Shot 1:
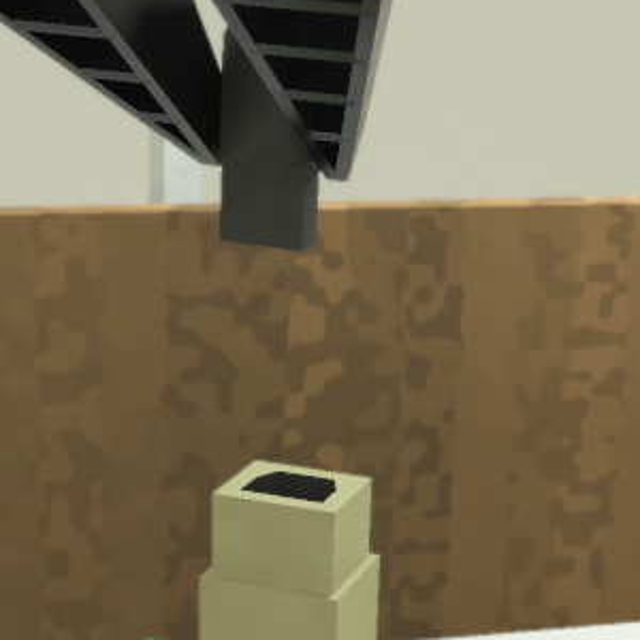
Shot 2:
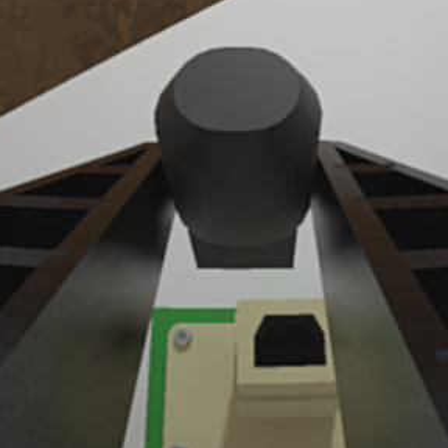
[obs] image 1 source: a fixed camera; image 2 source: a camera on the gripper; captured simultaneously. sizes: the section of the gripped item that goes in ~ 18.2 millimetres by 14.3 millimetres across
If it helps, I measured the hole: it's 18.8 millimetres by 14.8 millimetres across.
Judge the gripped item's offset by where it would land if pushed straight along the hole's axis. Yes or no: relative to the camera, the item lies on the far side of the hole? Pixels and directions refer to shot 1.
Yes
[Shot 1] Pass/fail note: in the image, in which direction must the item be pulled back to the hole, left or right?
Right
